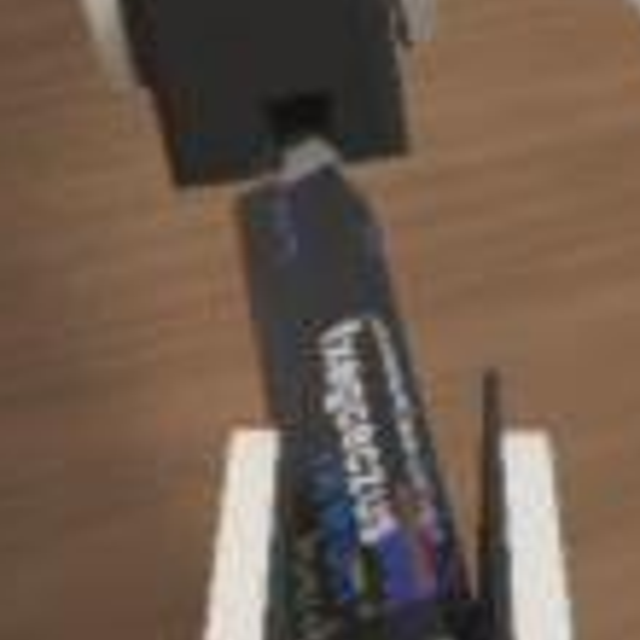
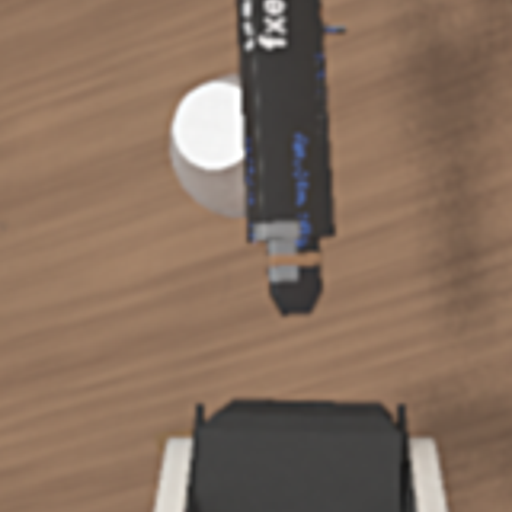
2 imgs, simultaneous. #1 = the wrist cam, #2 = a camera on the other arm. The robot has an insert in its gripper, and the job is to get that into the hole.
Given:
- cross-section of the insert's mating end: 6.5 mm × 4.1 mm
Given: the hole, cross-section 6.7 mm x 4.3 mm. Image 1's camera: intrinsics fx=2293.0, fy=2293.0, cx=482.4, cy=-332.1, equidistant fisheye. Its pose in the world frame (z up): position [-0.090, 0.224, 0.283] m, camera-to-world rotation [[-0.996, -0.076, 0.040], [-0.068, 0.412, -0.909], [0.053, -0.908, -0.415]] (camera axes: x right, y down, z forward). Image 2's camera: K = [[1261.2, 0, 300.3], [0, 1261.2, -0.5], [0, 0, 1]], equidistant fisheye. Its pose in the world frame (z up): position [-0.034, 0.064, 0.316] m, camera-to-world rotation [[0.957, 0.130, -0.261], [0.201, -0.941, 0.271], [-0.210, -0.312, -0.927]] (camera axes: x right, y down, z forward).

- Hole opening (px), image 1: (297, 116)
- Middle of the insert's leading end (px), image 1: (291, 146)
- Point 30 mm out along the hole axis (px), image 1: (310, 315)
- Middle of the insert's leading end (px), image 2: (294, 315)
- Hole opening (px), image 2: (291, 402)
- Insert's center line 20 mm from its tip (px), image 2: (286, 153)
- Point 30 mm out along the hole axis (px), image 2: (297, 164)
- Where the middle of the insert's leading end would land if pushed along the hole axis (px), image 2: (292, 405)
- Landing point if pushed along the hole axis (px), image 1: (287, 80)

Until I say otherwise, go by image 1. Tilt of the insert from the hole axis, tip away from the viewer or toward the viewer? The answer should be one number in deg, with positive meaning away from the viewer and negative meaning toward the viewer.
1

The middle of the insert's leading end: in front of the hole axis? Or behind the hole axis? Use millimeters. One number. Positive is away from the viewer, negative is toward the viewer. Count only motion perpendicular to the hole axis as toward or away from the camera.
-3.8

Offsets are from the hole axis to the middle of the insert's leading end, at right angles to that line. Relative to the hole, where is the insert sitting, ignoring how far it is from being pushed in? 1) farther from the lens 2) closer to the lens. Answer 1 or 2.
2

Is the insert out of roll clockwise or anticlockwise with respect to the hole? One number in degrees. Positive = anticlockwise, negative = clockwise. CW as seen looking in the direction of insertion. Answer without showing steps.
20

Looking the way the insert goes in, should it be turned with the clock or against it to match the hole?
With it

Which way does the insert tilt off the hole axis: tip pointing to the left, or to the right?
Left

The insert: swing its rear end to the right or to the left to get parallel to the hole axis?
Left

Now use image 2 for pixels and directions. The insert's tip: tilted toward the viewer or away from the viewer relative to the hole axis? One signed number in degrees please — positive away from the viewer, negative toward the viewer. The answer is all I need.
1
